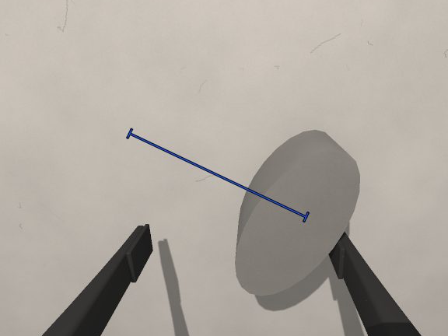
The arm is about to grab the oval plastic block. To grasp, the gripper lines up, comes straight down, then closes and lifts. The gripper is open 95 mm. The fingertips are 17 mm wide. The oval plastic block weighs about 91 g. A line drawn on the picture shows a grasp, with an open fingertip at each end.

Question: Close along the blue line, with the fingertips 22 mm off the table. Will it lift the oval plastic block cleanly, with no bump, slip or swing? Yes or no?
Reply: No
